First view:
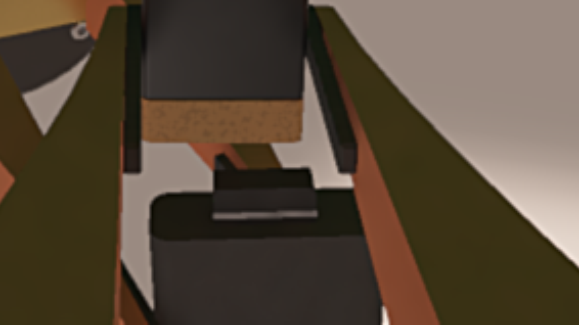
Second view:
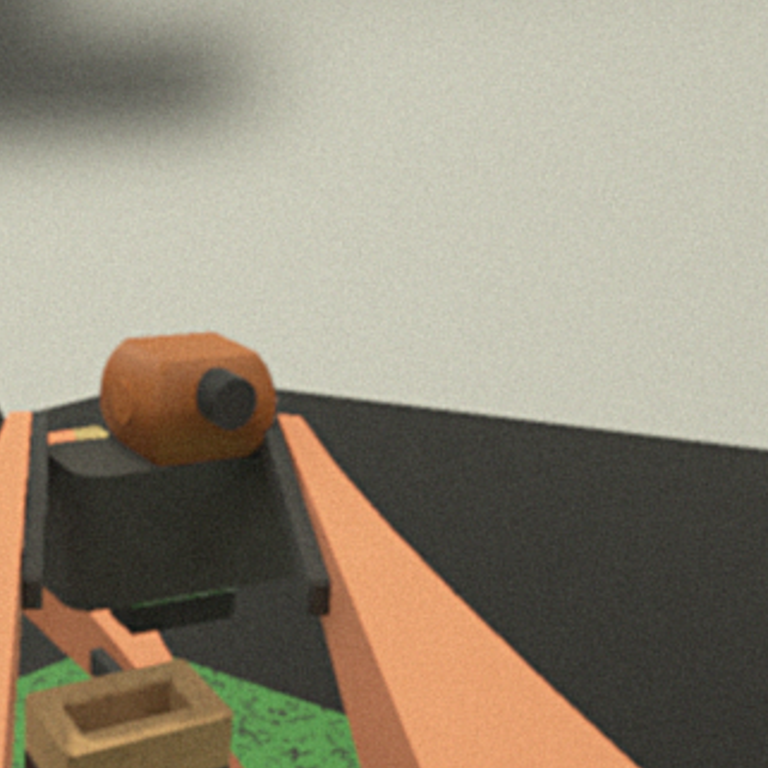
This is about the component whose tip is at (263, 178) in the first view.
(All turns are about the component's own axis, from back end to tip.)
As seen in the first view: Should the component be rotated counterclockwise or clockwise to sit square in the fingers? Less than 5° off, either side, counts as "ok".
Counterclockwise

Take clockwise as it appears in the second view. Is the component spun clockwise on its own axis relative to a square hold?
No
